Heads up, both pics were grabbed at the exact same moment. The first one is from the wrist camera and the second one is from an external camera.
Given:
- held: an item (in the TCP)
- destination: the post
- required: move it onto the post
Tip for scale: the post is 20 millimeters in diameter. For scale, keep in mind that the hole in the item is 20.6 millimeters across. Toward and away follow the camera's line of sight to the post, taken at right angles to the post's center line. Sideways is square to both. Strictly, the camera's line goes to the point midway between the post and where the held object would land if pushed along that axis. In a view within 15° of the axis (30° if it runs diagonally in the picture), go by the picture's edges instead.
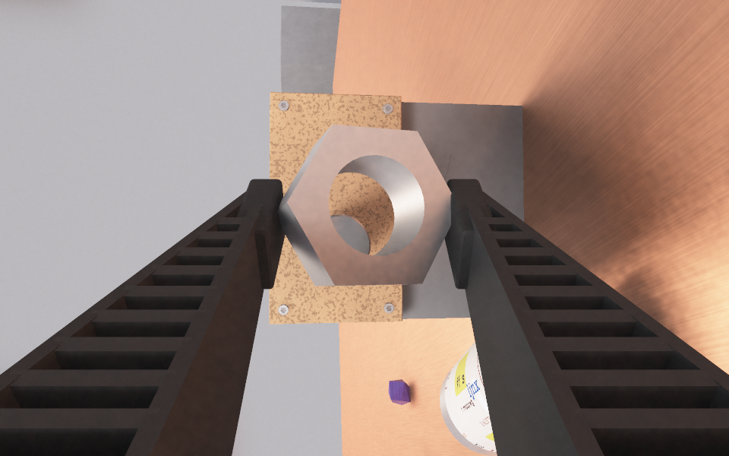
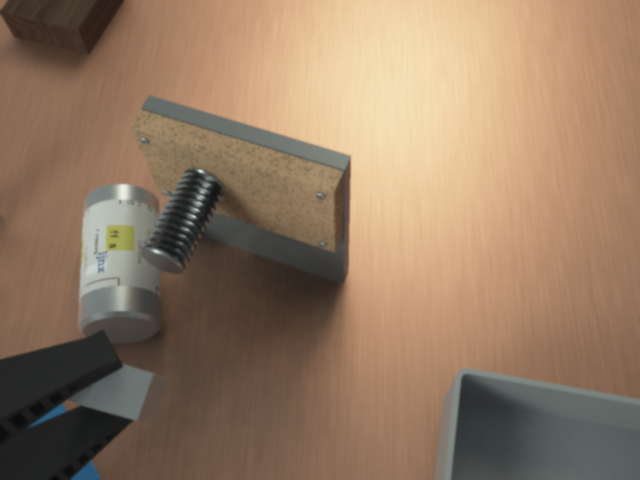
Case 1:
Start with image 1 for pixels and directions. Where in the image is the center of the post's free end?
[340, 245]
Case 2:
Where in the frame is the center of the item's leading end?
[353, 216]
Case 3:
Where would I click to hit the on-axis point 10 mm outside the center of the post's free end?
[343, 245]
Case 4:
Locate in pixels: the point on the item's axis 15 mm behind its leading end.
[374, 206]
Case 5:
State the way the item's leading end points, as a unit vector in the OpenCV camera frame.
[-0.32, 0.11, 0.94]
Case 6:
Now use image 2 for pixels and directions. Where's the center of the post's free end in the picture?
[160, 262]
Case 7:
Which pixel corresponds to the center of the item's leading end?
[122, 364]
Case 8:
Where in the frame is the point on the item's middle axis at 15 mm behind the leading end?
[108, 404]
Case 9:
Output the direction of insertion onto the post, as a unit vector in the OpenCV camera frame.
[0.36, -0.83, 0.43]
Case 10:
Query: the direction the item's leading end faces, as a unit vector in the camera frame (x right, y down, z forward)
[0.28, -0.92, 0.26]
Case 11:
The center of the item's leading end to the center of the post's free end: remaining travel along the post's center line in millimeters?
43.2 mm
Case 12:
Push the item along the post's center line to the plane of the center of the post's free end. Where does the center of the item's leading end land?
[175, 266]
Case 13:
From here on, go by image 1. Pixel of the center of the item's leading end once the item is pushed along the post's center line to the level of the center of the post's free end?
[338, 224]
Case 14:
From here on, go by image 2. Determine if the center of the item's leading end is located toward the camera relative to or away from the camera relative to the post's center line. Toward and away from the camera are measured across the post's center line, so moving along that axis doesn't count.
Toward
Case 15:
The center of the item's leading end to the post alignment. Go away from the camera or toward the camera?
Away
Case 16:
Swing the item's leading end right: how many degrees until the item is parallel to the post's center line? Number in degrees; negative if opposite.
+8.6
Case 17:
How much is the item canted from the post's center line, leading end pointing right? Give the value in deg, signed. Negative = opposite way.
-8.6
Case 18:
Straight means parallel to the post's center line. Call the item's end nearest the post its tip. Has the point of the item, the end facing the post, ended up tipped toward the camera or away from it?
Toward the camera
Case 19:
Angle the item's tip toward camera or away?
away
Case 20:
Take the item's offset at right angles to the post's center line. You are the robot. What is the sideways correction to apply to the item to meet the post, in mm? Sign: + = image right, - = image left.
-5.9 mm
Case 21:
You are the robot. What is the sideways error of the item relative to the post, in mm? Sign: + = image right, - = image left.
+5.9 mm
